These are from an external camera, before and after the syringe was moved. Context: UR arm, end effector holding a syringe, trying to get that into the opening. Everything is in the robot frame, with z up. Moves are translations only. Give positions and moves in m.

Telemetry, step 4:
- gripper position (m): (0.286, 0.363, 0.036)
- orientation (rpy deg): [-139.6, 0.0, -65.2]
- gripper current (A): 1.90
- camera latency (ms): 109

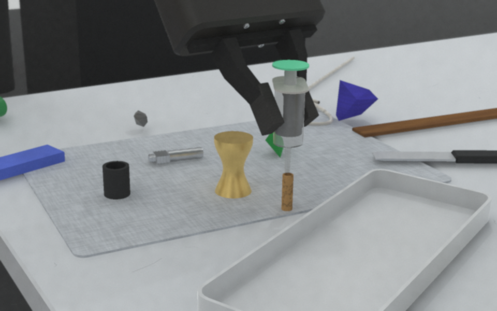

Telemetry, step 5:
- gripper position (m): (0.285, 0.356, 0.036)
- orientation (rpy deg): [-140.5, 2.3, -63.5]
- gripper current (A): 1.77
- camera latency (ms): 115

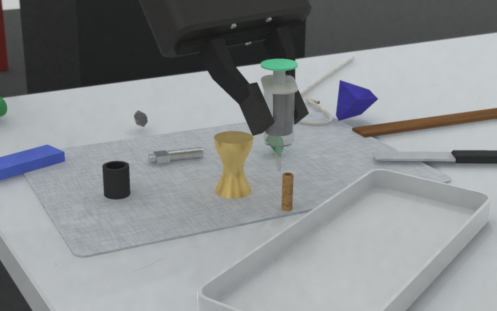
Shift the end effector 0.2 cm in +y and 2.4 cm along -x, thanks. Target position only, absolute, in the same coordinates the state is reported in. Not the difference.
(0.261, 0.358, 0.036)

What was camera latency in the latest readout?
115 ms

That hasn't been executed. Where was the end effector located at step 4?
(0.286, 0.363, 0.036)
